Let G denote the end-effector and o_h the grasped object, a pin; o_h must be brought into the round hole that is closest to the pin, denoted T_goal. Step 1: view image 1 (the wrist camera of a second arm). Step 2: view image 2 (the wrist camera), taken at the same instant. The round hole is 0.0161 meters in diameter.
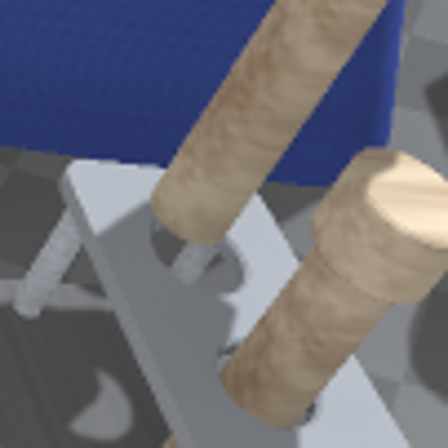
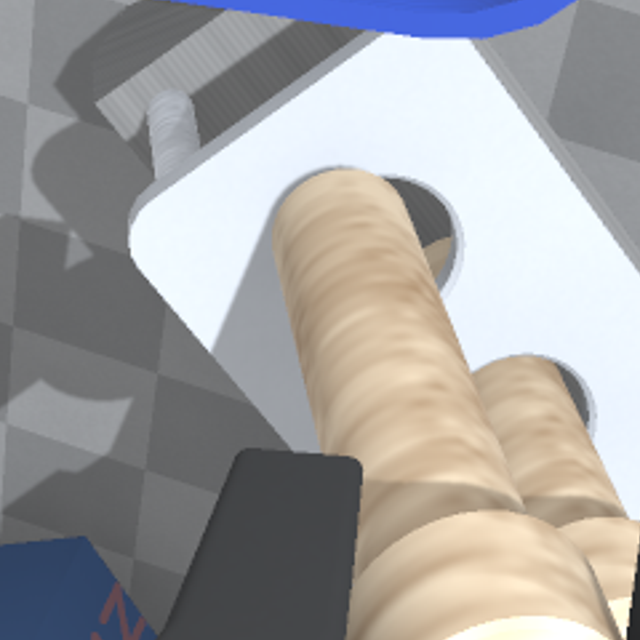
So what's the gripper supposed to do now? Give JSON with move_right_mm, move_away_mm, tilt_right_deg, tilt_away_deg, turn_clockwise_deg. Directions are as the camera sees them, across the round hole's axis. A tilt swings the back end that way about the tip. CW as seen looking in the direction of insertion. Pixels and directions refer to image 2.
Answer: {"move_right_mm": 2.7, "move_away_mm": 5.3, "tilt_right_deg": 0, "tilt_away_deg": 0, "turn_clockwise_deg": 0}
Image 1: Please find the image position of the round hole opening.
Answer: [200, 253]
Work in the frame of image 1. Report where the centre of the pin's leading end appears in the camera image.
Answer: [188, 214]
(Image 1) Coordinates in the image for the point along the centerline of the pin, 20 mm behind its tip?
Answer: [250, 121]
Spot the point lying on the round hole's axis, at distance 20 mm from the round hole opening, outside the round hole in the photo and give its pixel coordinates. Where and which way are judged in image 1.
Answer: [263, 161]
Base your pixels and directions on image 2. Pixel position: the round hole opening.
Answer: [378, 257]
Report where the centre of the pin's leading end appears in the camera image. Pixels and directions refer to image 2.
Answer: [340, 232]
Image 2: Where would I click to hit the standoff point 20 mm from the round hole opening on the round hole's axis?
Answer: [416, 368]
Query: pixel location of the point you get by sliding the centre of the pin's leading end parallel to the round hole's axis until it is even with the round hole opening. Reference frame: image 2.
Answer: [336, 220]
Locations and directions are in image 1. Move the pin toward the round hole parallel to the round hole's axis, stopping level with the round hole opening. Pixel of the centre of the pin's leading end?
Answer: [180, 225]
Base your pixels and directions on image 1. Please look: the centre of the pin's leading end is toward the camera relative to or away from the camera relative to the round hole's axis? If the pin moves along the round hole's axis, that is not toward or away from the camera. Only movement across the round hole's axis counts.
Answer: away
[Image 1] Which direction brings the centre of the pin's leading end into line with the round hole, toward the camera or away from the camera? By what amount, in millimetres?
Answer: toward, 3 mm
